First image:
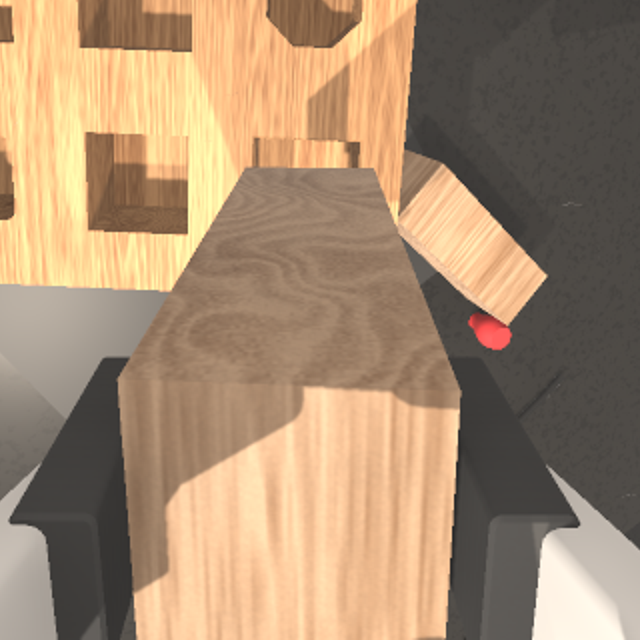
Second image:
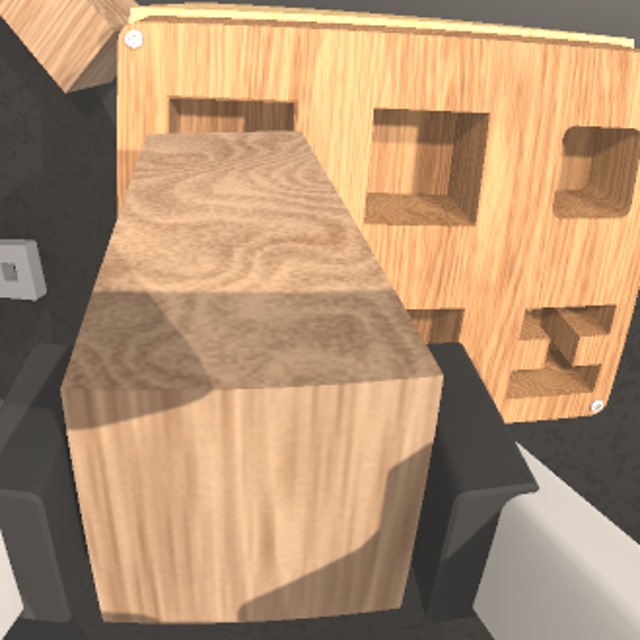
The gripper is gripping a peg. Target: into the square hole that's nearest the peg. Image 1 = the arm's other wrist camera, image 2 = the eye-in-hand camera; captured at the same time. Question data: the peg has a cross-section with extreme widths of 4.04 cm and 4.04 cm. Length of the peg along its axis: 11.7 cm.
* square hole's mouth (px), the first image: (305,191)
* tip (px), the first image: (309,228)
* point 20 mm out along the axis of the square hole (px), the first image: (306,206)
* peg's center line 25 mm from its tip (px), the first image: (306,257)
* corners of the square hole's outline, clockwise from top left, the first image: (255,138), (360,142), (353,242), (252,238)
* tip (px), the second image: (225,205)
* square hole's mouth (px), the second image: (229,162)
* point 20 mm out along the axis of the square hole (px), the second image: (227,179)
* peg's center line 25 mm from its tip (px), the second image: (228,240)
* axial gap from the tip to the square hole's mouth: 44.8 mm
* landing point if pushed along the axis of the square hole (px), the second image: (229,161)
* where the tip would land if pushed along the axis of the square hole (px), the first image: (305,191)
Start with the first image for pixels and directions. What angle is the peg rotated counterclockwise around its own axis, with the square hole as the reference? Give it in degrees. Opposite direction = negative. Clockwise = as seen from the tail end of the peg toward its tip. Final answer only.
+3
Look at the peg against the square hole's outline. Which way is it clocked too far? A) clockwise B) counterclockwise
B
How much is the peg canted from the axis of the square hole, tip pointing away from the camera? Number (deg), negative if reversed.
+1
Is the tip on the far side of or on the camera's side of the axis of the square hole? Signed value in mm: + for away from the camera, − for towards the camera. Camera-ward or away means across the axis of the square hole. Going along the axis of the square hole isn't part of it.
+0.1
